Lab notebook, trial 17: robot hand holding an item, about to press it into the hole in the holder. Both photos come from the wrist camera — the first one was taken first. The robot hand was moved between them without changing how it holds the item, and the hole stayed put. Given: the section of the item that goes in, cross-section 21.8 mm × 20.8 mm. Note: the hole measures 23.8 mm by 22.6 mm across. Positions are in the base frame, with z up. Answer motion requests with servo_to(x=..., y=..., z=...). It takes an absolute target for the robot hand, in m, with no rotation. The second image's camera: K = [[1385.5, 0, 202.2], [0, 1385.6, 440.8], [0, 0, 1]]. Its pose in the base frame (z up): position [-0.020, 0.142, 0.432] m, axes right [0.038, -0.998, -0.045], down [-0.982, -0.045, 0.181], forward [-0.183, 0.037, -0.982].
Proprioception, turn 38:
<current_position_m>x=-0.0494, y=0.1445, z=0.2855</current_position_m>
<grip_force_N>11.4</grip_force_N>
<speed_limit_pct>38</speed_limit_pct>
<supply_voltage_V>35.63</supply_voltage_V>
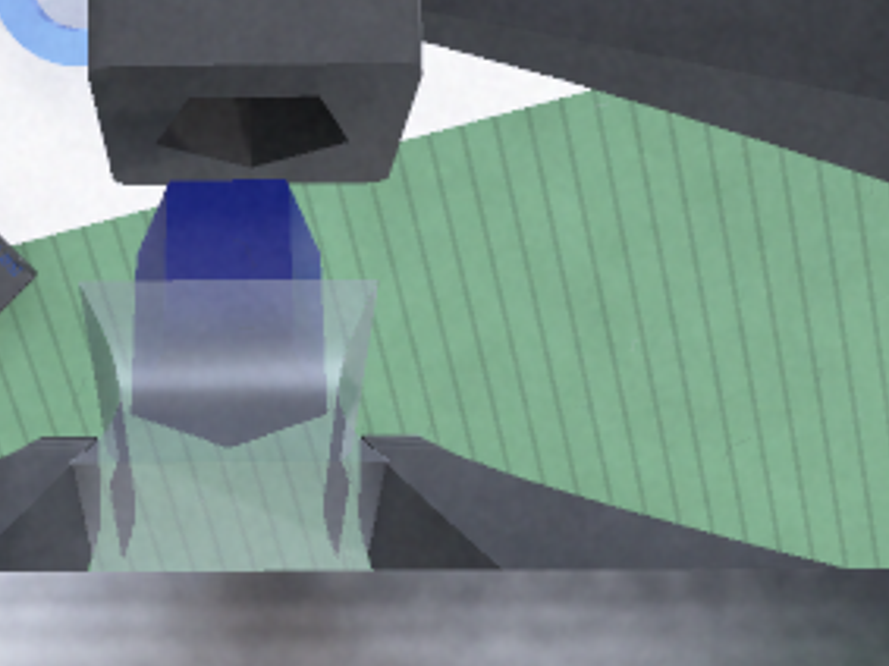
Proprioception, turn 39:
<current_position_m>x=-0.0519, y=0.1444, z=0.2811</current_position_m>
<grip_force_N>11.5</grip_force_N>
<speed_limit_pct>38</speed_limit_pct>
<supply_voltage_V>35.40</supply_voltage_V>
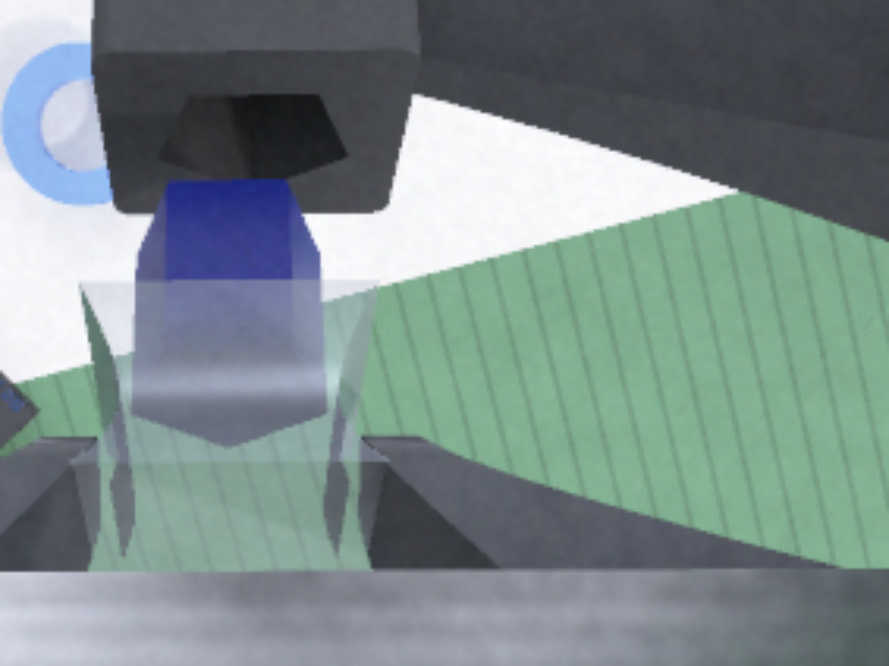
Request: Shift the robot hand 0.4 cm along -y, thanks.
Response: servo_to(x=-0.0519, y=0.1404, z=0.2811)
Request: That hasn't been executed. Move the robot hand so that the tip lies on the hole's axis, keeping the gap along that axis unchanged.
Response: servo_to(x=-0.0526, y=0.1414, z=0.2795)
